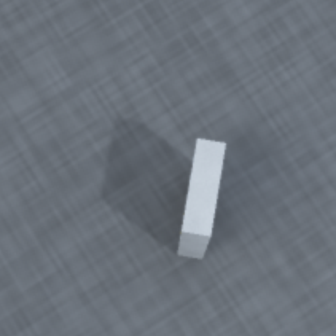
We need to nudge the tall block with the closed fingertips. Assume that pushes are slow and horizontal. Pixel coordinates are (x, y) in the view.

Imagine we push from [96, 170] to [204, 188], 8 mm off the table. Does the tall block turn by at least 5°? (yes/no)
yes
